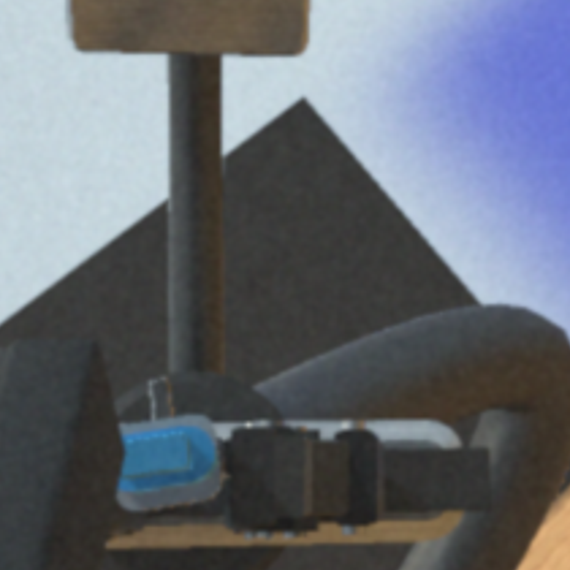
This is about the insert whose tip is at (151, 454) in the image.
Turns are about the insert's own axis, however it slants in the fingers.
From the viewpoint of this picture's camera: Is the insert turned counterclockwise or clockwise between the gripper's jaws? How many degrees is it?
8 degrees counterclockwise
